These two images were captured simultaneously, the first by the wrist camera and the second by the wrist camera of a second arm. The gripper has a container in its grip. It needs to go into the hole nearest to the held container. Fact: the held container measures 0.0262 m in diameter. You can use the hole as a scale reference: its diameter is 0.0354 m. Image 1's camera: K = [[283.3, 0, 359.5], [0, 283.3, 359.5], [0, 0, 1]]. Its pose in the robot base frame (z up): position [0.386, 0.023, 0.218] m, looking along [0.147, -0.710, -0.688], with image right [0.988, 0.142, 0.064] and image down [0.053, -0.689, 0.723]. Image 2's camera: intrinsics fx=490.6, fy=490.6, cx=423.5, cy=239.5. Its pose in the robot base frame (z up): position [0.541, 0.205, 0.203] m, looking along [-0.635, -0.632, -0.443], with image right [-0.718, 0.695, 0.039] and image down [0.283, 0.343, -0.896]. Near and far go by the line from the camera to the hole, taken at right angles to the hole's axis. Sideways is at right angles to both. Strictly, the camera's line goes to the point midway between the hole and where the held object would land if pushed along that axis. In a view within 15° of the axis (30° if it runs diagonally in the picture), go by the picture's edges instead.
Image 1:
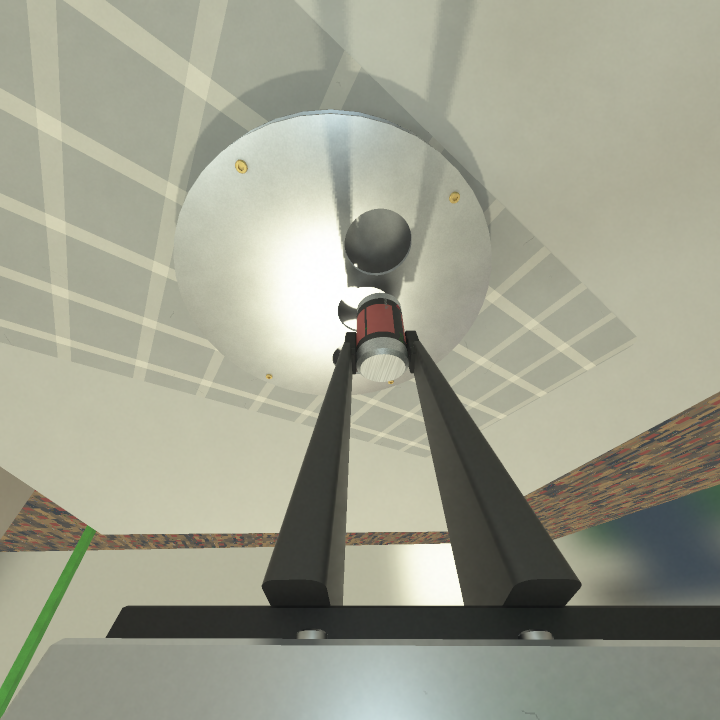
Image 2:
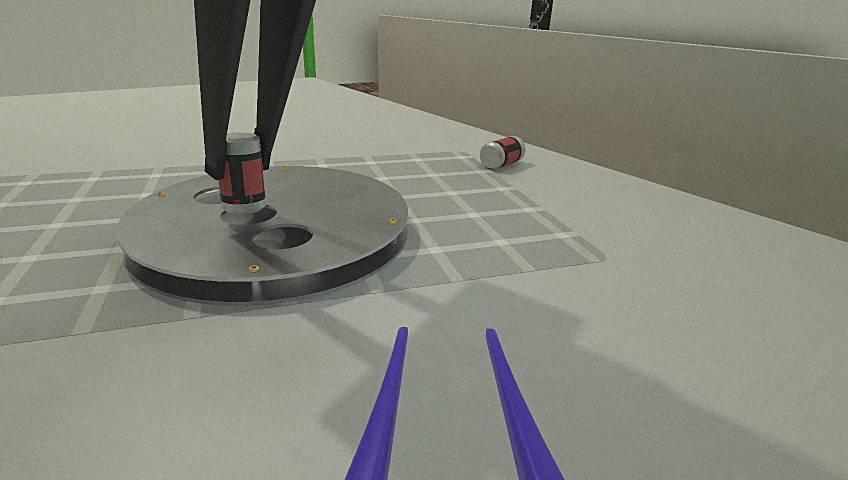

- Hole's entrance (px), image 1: (365, 311)
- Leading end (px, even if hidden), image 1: (378, 308)
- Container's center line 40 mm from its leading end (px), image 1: (382, 360)
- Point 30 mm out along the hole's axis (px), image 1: (369, 343)
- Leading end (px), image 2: (244, 208)
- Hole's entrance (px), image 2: (248, 213)
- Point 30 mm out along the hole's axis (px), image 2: (243, 169)
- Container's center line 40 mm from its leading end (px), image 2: (237, 144)
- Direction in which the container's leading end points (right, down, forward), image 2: [-0.03, 0.93, 0.36]
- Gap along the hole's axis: 7.8 mm
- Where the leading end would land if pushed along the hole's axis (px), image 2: (246, 220)
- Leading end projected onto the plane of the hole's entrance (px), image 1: (377, 301)

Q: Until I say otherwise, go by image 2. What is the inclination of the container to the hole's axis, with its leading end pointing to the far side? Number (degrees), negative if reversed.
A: -5.1

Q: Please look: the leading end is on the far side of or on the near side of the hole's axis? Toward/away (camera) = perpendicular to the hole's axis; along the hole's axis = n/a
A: Near side

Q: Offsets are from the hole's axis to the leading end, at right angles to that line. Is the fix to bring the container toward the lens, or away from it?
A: Away from the lens, 10.1 mm.

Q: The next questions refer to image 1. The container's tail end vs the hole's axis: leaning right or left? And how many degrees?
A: Left, 4.2 deg

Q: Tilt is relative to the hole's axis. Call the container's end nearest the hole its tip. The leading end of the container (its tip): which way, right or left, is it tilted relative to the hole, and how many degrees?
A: Right, 4.2°
